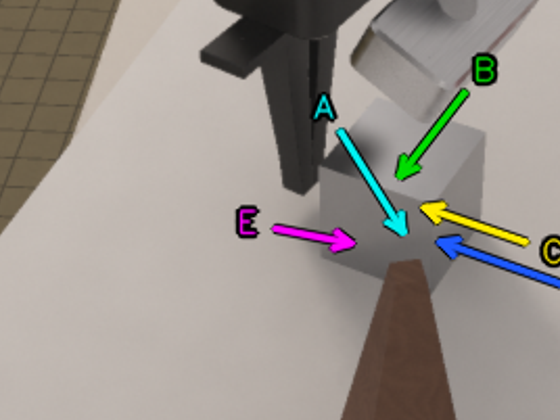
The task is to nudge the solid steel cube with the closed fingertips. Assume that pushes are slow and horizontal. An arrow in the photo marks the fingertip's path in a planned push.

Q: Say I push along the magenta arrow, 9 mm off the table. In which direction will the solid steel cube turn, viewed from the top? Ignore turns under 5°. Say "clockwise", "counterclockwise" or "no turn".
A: counterclockwise

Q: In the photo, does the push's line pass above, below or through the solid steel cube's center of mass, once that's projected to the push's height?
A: Below it

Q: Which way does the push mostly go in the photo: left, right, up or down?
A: right

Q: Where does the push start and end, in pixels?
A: From (275, 228) to (351, 243)
